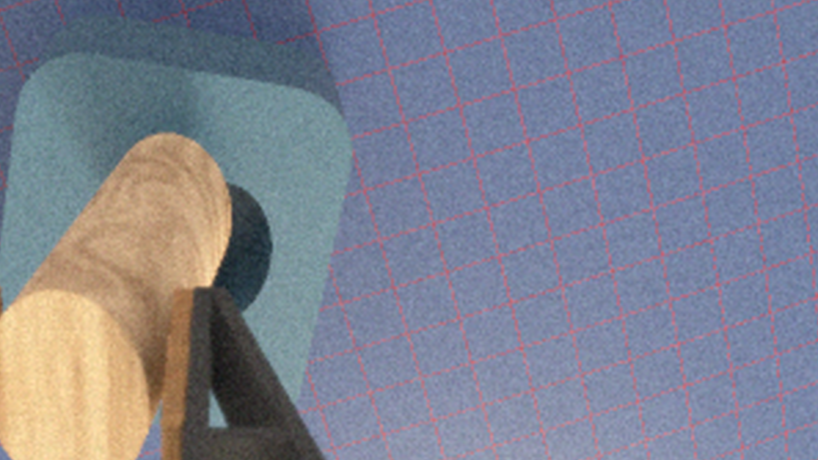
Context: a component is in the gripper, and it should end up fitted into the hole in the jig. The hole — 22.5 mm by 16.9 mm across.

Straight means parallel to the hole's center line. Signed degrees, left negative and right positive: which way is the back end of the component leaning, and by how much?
-9°
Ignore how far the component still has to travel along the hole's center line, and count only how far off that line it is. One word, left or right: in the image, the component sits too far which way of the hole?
left
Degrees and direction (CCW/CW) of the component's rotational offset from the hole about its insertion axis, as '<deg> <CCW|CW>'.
9 CCW
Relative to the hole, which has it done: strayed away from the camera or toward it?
toward
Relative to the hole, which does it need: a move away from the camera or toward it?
away
